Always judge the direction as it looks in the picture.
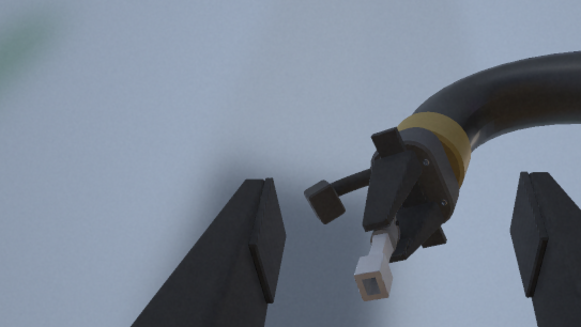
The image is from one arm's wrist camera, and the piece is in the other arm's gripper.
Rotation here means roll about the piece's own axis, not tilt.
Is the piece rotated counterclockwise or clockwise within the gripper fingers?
Clockwise
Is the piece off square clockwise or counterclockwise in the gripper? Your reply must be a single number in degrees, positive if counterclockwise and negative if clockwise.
-7
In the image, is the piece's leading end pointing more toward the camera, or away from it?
Toward
